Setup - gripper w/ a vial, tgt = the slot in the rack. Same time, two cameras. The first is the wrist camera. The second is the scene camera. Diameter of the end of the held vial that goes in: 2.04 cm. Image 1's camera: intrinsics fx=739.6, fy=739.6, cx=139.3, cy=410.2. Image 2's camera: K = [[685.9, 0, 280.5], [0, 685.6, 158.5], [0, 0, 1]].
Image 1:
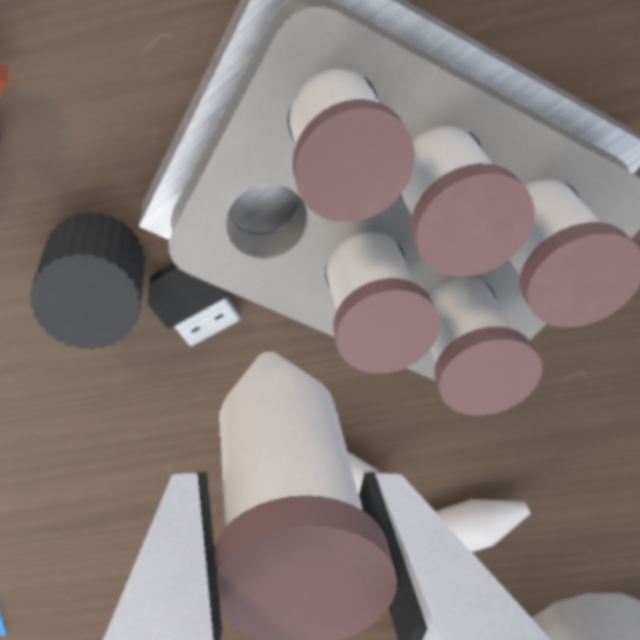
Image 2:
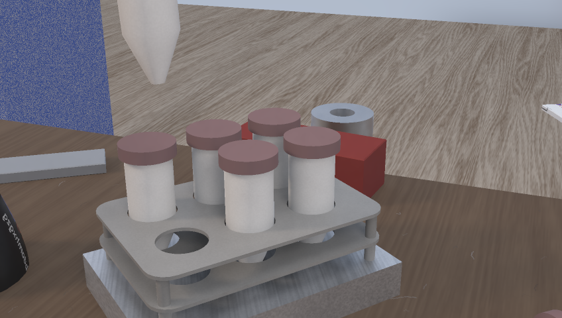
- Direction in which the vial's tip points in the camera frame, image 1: [0.06, -0.59, 0.81]
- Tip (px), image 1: [268, 362]
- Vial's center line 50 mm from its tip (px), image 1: [297, 548]

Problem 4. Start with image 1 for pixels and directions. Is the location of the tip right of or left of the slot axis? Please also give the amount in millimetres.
Left, 4.0 mm

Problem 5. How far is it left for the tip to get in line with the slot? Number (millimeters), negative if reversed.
-4.0
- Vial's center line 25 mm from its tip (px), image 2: [149, 12]
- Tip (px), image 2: [158, 82]
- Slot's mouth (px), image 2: [182, 240]
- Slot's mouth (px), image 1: [266, 222]
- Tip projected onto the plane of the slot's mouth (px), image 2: [170, 243]
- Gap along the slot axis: 66.2 mm
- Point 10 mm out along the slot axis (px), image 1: [269, 240]

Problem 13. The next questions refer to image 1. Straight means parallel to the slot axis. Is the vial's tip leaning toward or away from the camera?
It's leaning away from the camera.
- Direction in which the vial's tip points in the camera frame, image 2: [0.06, 0.94, 0.34]

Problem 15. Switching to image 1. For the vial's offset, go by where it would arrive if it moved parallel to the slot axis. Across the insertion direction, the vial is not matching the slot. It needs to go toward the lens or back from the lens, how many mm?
Back from the lens, 3.2 mm.
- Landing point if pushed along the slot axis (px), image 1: [250, 214]
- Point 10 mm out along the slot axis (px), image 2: [180, 218]

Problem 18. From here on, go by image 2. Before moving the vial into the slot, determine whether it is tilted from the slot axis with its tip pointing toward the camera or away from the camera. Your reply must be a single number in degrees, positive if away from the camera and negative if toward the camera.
-3.0

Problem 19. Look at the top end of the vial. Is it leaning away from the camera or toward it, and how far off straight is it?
Away from the camera, 3.0 degrees
